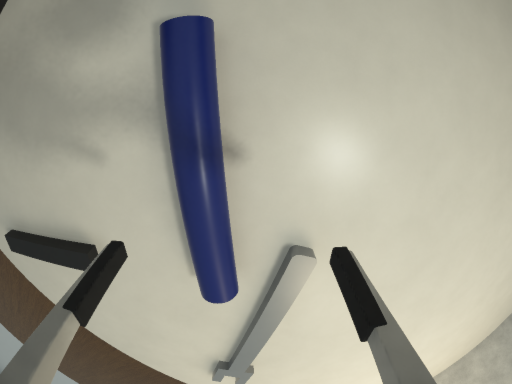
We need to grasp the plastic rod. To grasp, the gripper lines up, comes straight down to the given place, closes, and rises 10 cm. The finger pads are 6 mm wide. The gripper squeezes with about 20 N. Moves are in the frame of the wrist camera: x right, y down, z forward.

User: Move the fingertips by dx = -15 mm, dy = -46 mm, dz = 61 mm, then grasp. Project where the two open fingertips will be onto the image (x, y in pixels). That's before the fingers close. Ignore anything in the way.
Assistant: (150, 162) and (280, 163)

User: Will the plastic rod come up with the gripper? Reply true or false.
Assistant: true
